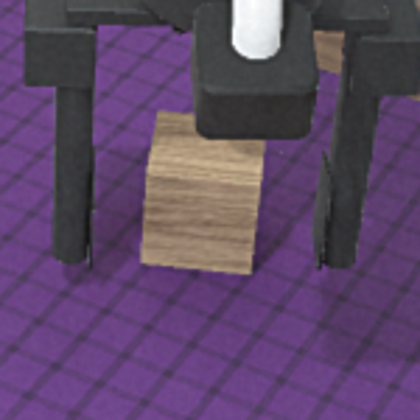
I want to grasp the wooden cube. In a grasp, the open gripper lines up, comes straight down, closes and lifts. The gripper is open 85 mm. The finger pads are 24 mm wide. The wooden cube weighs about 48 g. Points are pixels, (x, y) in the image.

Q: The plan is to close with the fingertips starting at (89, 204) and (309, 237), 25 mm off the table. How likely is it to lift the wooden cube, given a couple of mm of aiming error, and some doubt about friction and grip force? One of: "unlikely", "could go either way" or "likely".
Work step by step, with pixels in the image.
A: Way in: clear.
The fingers overlap it by 18 mm from their tips.
Width at the pads: 43 mm
Once gripped, the pads press on it head-on.
Weight: about 48 g
Center of mass: (203, 192), 19 mm horizontally from the middle of where it's gripped
The pads can hold that.
Answer: likely
